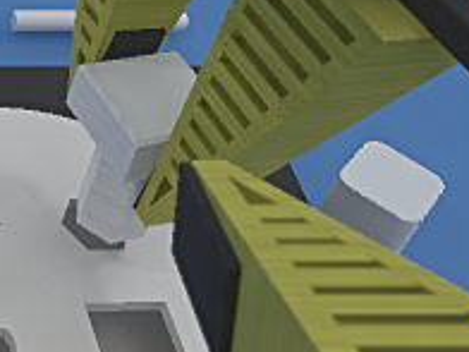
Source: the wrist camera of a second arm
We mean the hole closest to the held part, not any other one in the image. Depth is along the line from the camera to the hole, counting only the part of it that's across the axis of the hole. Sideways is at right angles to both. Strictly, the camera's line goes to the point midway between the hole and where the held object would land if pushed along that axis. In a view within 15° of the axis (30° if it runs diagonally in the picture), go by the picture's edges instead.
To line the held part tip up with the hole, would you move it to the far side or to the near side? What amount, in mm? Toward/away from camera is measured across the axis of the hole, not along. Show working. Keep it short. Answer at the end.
Tip at x=109, y=216, hole at x=96, y=223
Gap along the axis ≈ 7.2 mm
Pushed straight in, it lands at x=101, y=233
Its miss has a component of 6.9 px to the near side
Scale that way ≈ 2.56 px/mm
Offset = 6.9 / 2.56 = 2.7 mm
Answer: far side, 2.7 mm
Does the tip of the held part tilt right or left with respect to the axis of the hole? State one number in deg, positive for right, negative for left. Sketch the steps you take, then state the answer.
Tip at x=109, y=216
30 mm back along its center line: x=142, y=135
If it were straight, that would be at x=149, y=138
The difference has a component of 7.6 px left
At about 4.08 px/mm, that's 7.6 / 4.08 = 1.9 mm
Its back end leans asin(1.9 / 30) = 4° that way, so its tip points right
Answer: +4
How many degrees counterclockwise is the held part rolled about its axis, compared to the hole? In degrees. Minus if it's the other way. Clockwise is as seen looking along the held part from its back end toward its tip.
+12
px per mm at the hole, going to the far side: 2.5
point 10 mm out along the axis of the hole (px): x=108, y=199
